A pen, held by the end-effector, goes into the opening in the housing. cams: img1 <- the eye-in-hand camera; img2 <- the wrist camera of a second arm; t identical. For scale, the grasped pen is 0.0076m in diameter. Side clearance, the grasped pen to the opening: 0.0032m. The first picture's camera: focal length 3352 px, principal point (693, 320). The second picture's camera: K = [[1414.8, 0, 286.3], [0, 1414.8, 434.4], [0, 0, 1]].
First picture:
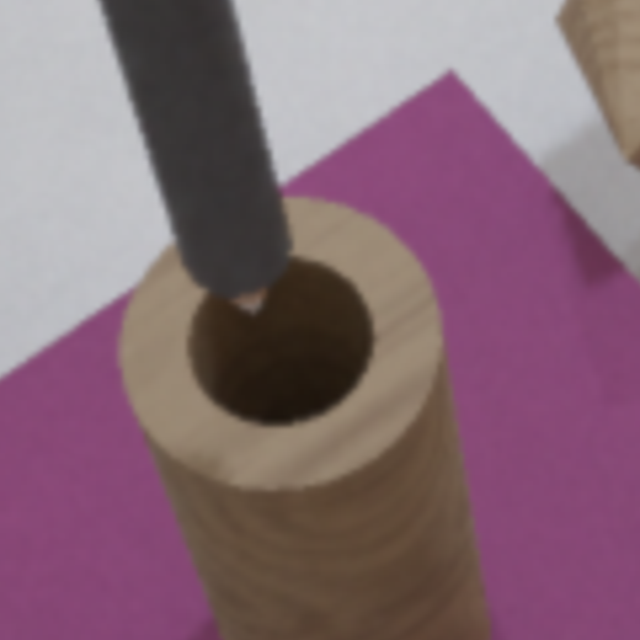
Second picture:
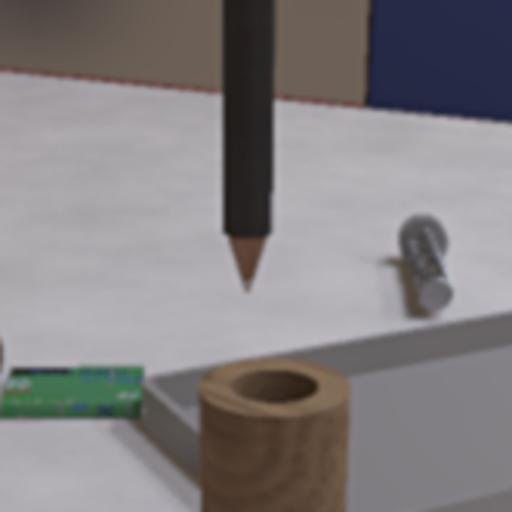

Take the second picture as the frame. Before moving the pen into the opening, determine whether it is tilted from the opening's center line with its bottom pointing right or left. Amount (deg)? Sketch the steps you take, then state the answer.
Bottom at (247, 292)
30 mm back along its center line: (248, 93)
If it were straight, that would be at (248, 93)
The difference has a component of 0.0 px right
At about 6.98 px/mm, that's 0.0 / 6.98 = 0.0 mm
Its back end leans asin(0.0 / 30) = 0° that way
So: 0°

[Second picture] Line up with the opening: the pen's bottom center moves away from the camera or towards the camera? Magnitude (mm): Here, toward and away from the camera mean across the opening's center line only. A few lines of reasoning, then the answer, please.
The second picture: bottom at (247, 292), opening at (274, 386)
The first picture: bottom at (253, 306), opening at (281, 340)
Let g be the gap along the axis, d the offset away from the second picture's camera, and s the offset to the right in the second picture
s ≈ -4.4 mm
In the second picture it looks 14.1 mm out along the axis: 0.92 g + 0.39 d = 14.1
In the first picture it looks -1.3 mm across the axis (right is positive): -0.9 d + 0.44 s = -1.3
Solving: g = 15.6 mm, d = -0.7 mm
So: Away, 0.7 mm

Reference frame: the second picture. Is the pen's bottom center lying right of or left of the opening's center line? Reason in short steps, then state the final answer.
Bottom at (247, 292), opening at (274, 386)
Gap along the axis ≈ 15.7 mm
Pushed straight in, it lands at (246, 387)
Its miss has a component of 27.9 px left
Scale that way ≈ 6.37 px/mm
Offset = 27.9 / 6.37 = 4.4 mm
So: Left
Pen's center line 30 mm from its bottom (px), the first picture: (195, 101)
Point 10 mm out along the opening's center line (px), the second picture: (275, 326)
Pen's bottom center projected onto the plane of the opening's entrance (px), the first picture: (278, 395)
